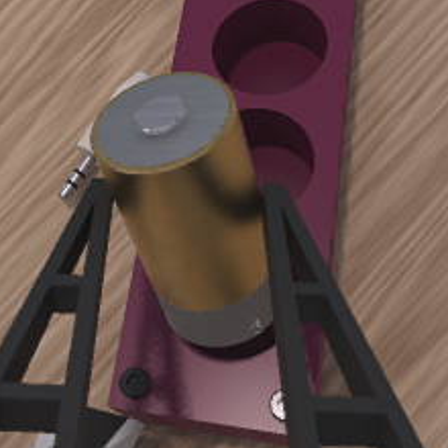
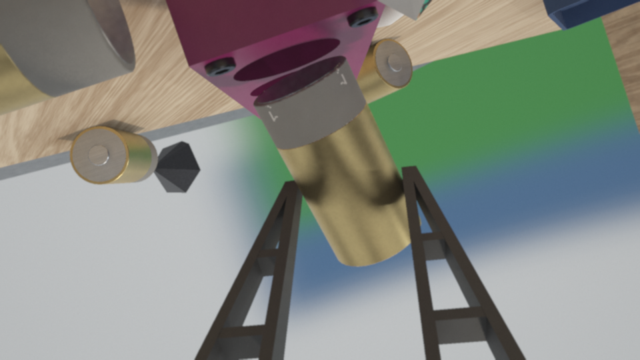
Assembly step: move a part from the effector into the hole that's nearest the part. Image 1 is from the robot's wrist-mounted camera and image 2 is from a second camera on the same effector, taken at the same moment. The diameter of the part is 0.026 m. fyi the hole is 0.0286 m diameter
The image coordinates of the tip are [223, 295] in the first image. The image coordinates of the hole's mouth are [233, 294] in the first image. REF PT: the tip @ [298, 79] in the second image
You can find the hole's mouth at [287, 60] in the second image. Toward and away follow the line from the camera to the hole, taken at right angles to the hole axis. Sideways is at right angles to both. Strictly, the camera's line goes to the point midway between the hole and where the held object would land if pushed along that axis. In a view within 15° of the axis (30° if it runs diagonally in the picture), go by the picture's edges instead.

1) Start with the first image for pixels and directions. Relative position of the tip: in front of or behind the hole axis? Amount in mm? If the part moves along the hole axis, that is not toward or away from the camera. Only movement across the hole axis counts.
In front, 1.3 mm
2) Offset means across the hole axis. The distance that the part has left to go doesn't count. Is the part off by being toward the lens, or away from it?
Toward the lens, 1.3 mm.
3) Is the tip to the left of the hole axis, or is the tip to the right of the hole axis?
Left
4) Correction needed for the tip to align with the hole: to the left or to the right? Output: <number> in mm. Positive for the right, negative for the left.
2.2
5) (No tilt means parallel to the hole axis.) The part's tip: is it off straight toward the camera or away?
Toward, by 21°.
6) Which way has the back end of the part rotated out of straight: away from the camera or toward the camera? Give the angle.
Away from the camera, 21°
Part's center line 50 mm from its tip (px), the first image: [160, 118]
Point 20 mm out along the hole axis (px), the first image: [221, 264]
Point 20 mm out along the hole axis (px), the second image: [312, 135]
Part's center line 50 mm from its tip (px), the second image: [378, 237]
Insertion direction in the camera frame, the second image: [-0.33, -0.94, -0.02]
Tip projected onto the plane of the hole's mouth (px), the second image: [290, 57]
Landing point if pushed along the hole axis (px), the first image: [227, 303]
